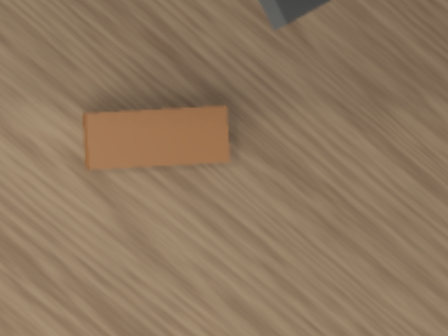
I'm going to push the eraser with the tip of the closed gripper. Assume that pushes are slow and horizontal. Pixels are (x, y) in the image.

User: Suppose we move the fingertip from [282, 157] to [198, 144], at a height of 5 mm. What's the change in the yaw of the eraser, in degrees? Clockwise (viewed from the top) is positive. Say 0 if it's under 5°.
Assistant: 0
